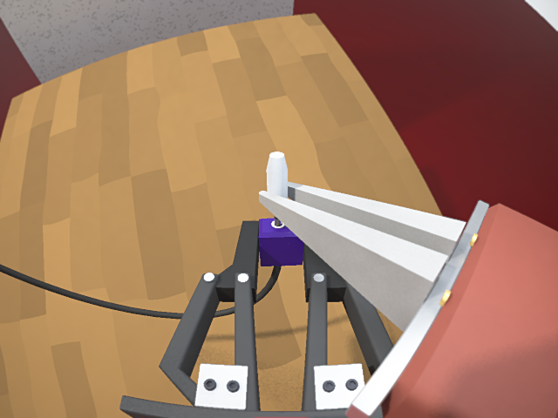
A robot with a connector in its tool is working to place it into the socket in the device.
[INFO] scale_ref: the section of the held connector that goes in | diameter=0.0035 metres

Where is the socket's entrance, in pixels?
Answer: (278, 223)

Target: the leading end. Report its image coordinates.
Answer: (277, 224)

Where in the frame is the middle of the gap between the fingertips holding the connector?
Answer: (269, 189)

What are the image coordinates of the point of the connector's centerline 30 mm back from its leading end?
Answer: (277, 169)

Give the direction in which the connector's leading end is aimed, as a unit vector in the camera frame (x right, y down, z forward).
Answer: [0.01, 0.82, 0.58]

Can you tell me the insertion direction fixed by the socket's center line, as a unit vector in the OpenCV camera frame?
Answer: [0.00, 0.82, 0.58]

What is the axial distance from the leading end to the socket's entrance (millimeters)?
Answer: 2.7 mm

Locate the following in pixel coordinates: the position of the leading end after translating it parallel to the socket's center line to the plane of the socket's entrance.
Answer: (277, 228)

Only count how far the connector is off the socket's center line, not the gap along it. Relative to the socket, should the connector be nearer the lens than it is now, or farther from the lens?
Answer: Farther

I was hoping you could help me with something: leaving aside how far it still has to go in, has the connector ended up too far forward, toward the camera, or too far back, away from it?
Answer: forward

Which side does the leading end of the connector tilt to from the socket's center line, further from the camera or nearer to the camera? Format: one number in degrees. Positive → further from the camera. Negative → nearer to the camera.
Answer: 0

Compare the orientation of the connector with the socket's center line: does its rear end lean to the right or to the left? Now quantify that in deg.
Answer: 0°

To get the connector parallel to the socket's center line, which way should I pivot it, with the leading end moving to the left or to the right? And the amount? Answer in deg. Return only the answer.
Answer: 0°
